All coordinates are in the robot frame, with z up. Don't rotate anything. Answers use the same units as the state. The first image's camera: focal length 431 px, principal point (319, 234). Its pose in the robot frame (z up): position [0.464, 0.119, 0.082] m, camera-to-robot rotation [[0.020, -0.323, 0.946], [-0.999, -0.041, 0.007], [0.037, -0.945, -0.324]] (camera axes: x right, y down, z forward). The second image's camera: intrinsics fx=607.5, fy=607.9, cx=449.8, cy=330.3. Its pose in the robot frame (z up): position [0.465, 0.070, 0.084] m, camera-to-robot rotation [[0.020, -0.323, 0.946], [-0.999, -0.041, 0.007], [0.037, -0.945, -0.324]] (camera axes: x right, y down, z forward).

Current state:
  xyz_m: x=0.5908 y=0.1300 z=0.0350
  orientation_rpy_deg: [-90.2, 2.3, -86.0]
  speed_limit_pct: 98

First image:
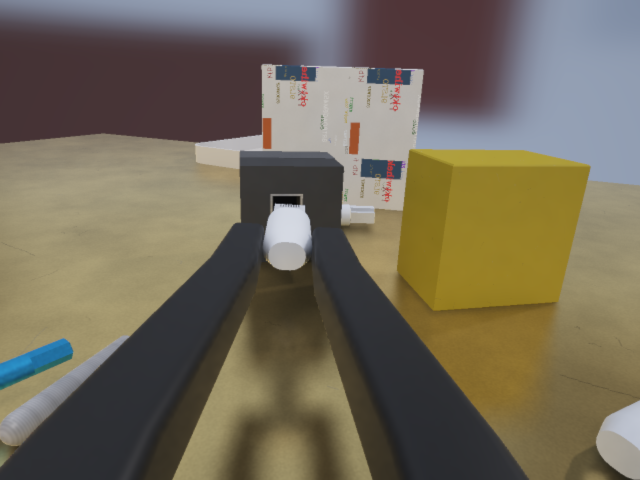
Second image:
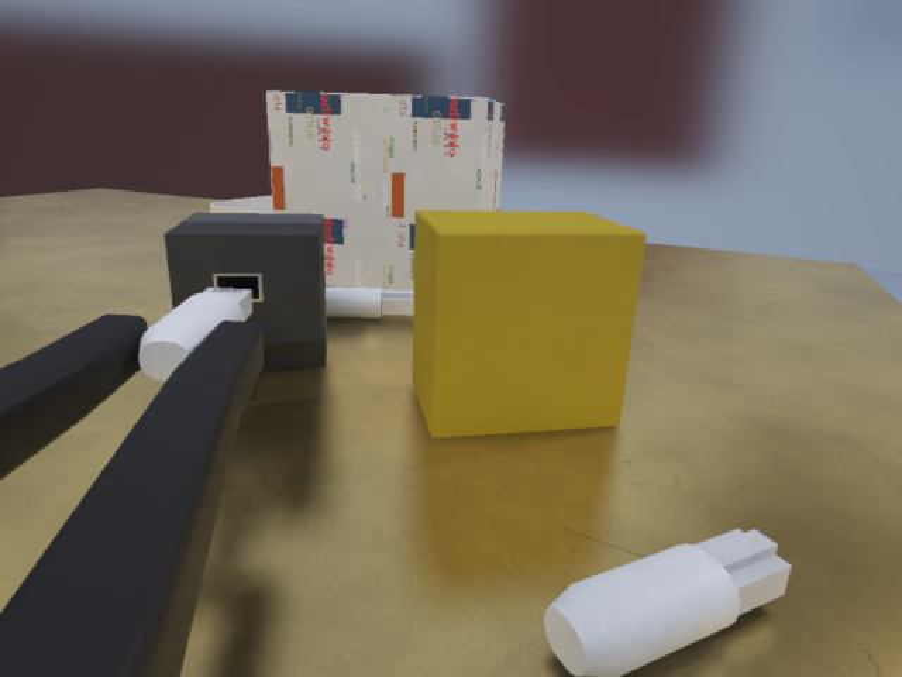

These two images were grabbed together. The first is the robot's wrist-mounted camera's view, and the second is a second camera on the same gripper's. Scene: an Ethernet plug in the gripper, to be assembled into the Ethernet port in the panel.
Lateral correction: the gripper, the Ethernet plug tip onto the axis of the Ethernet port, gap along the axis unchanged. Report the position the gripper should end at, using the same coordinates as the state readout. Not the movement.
x=0.5908 y=0.1300 z=0.0350
